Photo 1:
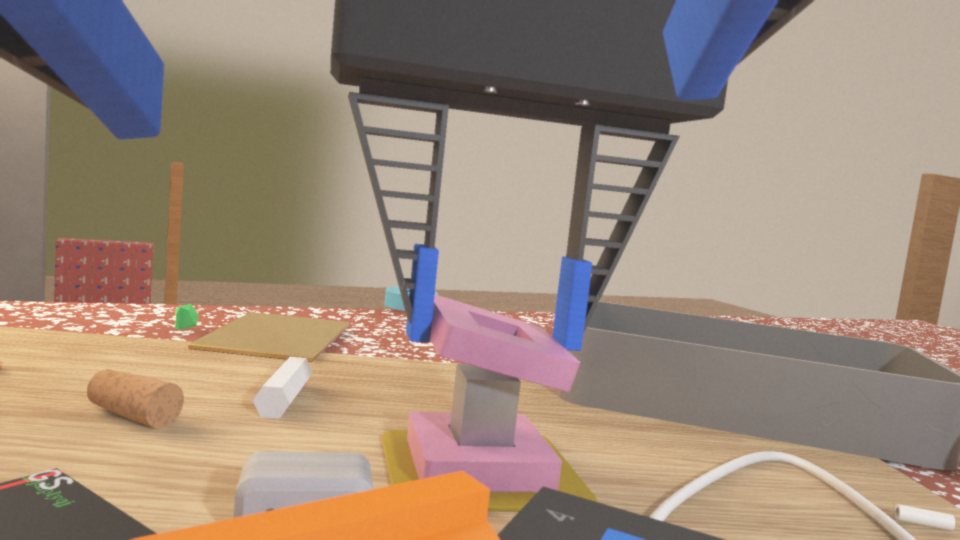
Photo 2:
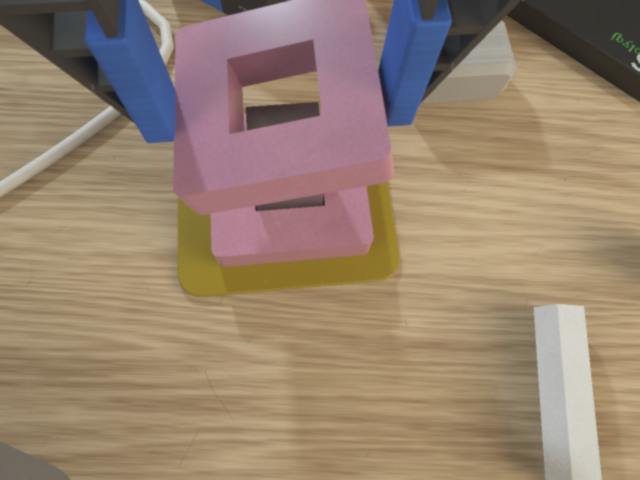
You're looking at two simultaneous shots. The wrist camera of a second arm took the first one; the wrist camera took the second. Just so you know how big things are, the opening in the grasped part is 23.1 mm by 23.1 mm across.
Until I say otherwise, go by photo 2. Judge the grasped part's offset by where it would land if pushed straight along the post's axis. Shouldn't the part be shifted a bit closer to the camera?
Yes

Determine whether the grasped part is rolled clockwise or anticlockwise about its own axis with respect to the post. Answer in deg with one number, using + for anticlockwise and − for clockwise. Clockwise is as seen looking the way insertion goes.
0

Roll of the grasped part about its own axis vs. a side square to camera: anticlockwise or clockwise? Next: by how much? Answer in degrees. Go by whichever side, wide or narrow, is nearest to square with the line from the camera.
clockwise, 17 deg

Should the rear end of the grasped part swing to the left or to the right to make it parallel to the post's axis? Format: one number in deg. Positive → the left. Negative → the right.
-13

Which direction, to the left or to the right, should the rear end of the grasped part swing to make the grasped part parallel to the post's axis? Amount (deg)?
right, 13 deg

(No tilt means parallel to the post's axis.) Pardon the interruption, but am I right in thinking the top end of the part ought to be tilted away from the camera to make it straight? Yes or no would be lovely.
No

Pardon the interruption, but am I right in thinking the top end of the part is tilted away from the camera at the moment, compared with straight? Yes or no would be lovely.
Yes
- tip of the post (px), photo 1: [487, 372]
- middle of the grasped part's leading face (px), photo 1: [490, 353]
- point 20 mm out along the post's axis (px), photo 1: [493, 323]
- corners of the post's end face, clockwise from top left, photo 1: [456, 363], [506, 366], [520, 381], [466, 379]
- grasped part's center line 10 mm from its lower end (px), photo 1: [498, 329]
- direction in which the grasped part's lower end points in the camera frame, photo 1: [-0.33, 0.94, 0.11]
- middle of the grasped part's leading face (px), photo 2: [284, 113]
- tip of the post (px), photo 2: [284, 136]
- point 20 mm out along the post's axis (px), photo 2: [281, 93]
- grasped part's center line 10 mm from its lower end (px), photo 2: [274, 90]
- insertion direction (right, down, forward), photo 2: [-0.03, 0.32, 0.95]
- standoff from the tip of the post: 8.3 mm
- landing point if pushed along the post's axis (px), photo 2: [285, 129]
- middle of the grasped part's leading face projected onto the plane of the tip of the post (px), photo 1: [487, 373]

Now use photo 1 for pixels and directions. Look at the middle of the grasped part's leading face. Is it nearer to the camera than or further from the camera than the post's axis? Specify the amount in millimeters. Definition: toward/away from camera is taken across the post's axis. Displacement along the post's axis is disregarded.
nearer, 2.1 mm
